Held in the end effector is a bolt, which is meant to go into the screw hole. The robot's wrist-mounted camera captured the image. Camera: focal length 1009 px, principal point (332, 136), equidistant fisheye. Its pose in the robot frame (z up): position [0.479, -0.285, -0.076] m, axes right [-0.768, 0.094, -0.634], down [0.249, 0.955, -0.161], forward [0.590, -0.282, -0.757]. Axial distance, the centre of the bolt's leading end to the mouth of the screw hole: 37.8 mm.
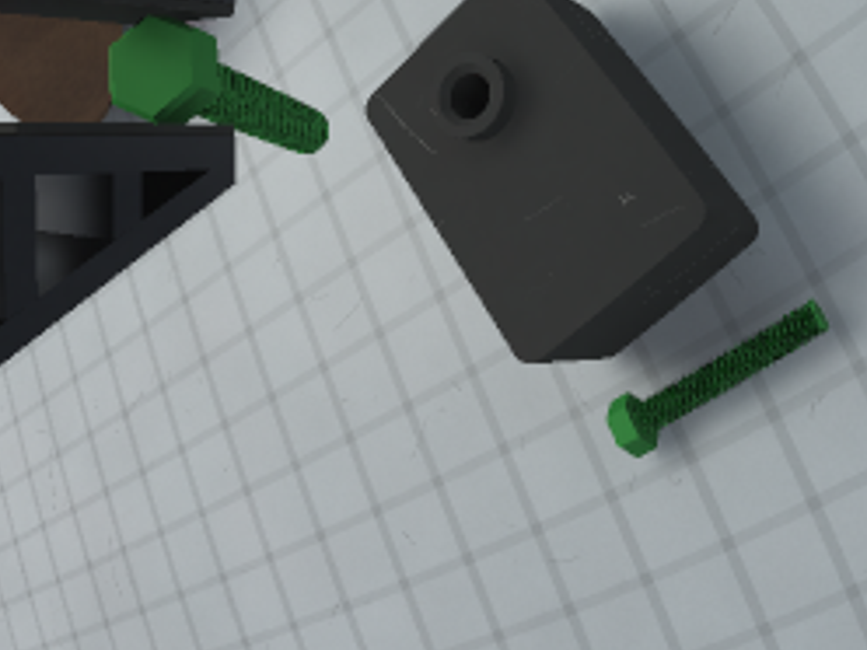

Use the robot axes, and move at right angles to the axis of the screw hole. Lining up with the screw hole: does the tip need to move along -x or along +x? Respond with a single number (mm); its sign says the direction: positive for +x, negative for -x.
-1.3
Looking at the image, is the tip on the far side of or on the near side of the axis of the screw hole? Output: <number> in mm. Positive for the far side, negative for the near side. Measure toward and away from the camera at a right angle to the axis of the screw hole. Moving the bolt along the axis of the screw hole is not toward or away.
-4.8
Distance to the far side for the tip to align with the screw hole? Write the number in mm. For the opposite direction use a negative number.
4.8
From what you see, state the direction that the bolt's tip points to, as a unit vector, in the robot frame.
[0.32, -0.09, -0.94]
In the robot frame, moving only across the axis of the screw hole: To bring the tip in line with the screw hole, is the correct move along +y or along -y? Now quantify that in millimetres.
-y, 12.3 mm
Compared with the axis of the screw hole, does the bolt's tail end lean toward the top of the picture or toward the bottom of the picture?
Up
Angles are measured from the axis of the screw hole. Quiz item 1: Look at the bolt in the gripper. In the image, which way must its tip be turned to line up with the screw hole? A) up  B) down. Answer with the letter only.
A
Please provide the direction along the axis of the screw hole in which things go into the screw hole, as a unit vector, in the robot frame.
[0.00, 0.00, -1.00]
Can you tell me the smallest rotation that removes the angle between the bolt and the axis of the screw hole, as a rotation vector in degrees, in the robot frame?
[5, 19, 0]
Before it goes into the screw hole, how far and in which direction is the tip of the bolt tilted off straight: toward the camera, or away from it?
19° away from the camera
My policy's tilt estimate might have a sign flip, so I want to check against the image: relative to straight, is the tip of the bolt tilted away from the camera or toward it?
The tip is tilted away from the camera.
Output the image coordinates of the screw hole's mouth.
(465, 94)
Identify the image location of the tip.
(308, 131)
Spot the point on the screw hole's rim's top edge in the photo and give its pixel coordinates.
(472, 71)
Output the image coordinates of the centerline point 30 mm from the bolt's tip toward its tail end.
(196, 84)
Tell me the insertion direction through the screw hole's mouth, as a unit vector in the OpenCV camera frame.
[0.63, 0.16, 0.76]
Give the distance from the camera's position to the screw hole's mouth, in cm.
15.8 cm
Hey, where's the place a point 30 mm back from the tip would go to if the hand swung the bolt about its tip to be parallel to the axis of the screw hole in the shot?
(119, 83)
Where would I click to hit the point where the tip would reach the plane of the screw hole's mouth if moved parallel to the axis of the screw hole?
(468, 172)
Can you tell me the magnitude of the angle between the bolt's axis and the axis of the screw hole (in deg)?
20°
